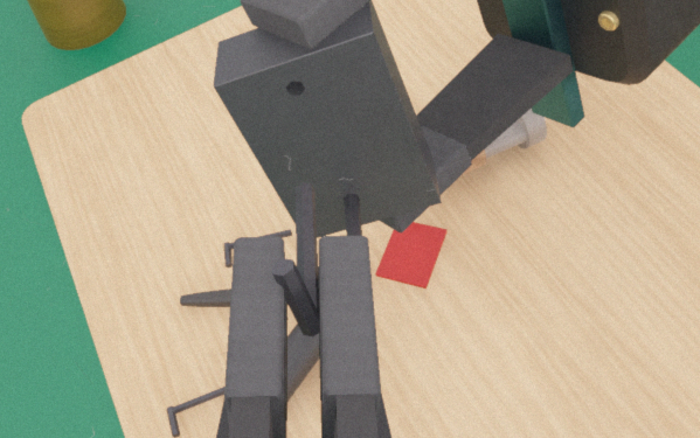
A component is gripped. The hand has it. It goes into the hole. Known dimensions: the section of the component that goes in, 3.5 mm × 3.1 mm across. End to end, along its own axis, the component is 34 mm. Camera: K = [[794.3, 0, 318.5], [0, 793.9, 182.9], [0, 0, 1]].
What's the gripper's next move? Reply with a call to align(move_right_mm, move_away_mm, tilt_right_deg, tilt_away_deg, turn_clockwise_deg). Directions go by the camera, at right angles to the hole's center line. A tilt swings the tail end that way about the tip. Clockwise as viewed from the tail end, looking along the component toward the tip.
align(-1.6, -4.0, 0, 7, -3)
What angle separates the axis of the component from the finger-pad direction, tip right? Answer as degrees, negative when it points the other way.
-0.5
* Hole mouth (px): (295, 88)
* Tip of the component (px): (305, 188)
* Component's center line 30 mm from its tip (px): (308, 310)
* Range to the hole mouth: 15.9 cm
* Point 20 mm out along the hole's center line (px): (295, 154)
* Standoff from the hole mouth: 25 mm
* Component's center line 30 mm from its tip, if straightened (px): (307, 325)
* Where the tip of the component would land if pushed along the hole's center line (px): (303, 104)
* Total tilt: 6.8°
